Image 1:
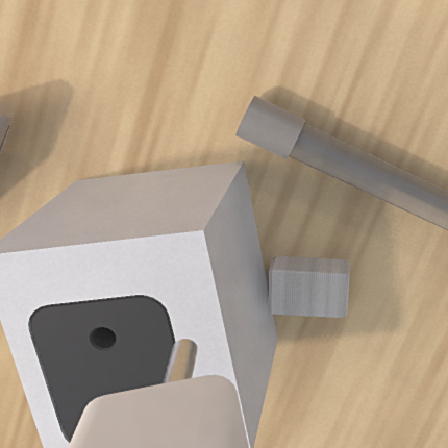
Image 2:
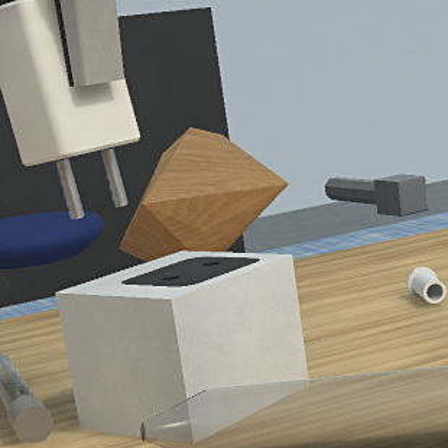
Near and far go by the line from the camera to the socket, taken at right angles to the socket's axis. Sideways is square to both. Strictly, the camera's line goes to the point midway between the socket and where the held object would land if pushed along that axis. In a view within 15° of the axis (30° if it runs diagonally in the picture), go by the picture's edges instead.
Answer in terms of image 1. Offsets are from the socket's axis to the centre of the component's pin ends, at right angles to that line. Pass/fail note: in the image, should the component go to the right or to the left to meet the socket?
To the left
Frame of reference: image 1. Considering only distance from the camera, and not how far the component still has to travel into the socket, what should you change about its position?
Move it farther from the camera
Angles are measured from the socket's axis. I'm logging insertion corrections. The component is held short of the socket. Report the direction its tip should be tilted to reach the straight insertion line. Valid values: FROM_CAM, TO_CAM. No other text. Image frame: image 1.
TO_CAM
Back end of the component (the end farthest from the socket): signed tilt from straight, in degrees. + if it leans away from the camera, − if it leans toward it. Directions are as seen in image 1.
-5°
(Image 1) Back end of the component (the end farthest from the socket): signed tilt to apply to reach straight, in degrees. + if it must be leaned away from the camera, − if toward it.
5°
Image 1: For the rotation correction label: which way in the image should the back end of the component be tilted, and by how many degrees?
Left, 7°
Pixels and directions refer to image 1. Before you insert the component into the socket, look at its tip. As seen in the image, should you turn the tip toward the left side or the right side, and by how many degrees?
The right side, 7 degrees
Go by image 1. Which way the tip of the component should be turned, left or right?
It should be turned to the right.
